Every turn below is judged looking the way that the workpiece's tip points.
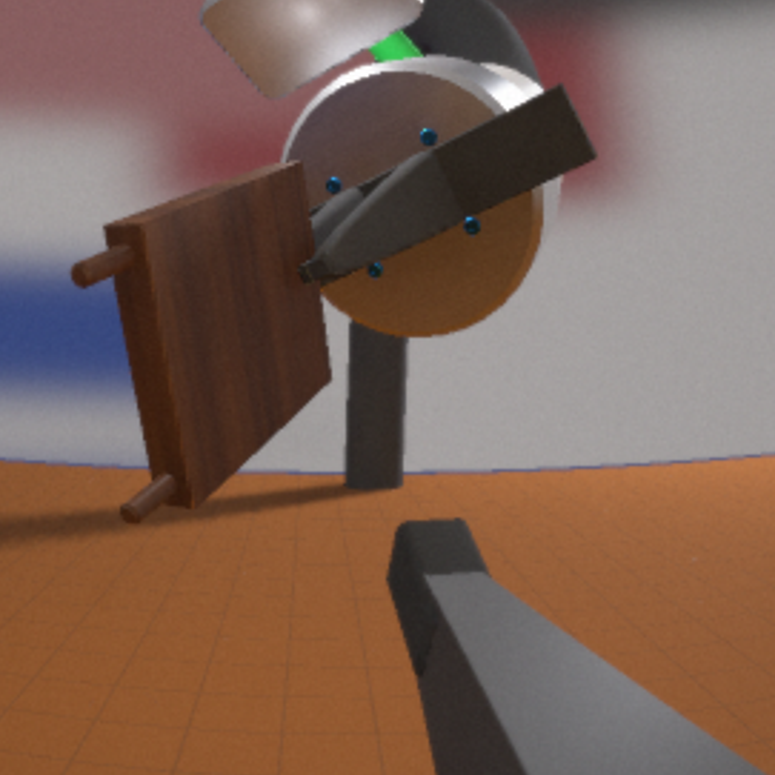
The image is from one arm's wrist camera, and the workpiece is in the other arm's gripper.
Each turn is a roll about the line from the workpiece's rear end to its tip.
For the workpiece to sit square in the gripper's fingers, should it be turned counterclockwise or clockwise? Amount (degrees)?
20 degrees clockwise
